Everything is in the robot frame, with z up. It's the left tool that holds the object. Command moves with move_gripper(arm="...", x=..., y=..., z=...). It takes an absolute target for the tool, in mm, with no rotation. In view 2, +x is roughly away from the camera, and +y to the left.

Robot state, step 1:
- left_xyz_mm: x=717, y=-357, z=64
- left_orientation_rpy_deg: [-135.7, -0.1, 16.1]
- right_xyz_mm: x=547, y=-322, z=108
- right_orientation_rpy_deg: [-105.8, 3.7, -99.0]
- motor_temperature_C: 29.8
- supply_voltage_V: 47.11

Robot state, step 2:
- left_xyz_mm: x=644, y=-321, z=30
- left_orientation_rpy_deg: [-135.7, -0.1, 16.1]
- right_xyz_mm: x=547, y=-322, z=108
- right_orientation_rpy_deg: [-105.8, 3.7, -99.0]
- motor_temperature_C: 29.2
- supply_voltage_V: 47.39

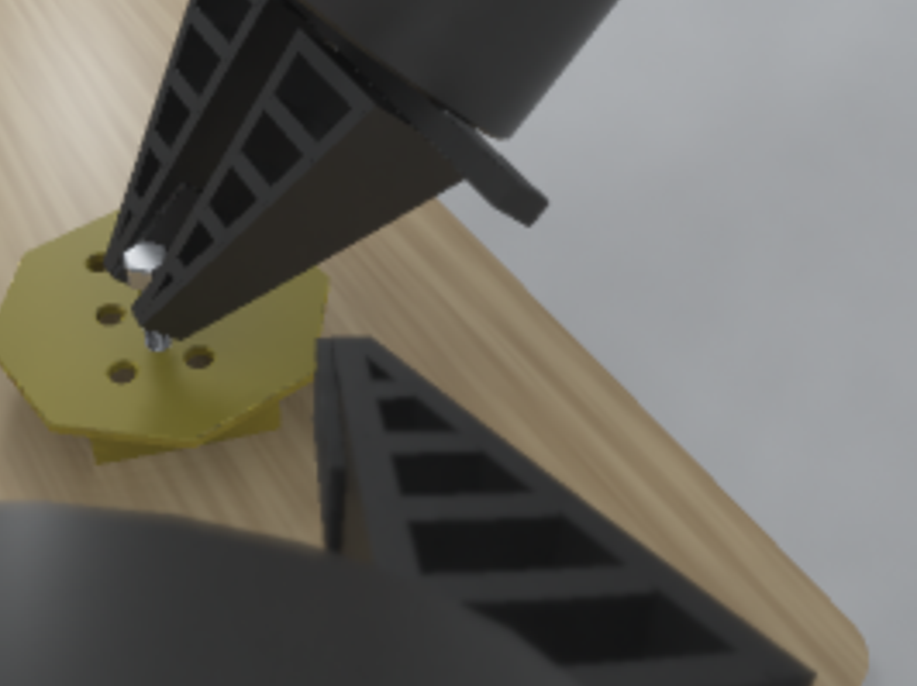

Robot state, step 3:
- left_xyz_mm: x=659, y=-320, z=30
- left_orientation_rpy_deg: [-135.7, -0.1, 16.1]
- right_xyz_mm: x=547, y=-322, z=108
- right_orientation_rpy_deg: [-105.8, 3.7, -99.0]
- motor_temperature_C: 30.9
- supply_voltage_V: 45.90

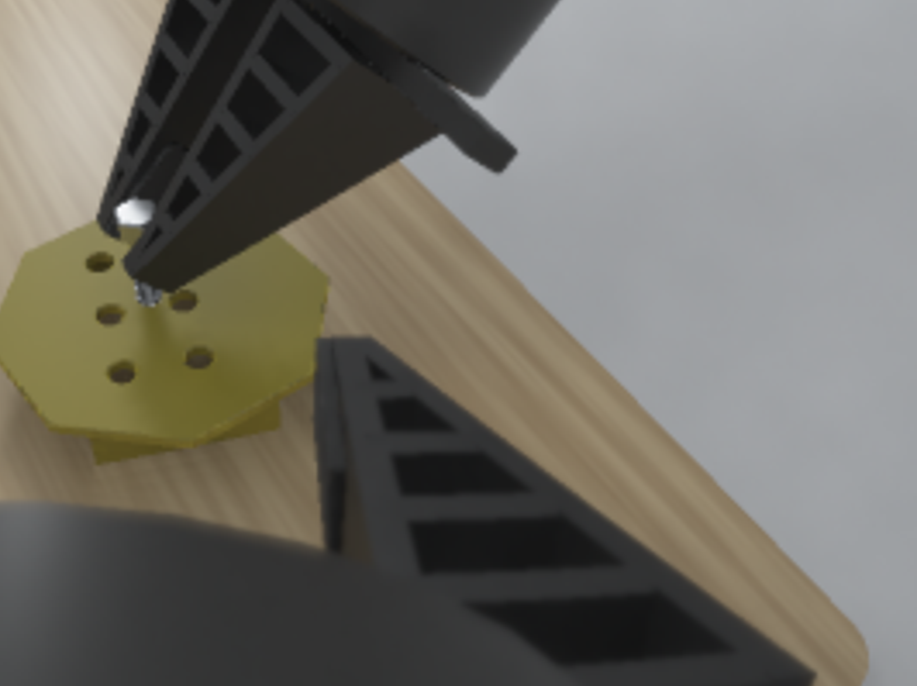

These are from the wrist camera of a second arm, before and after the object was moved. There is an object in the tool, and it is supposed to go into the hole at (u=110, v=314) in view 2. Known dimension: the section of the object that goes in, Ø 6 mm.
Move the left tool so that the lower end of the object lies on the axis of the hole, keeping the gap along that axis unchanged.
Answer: move_gripper(arm="left", x=657, y=-311, z=30)
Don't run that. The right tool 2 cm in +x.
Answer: move_gripper(arm="right", x=567, y=-322, z=108)
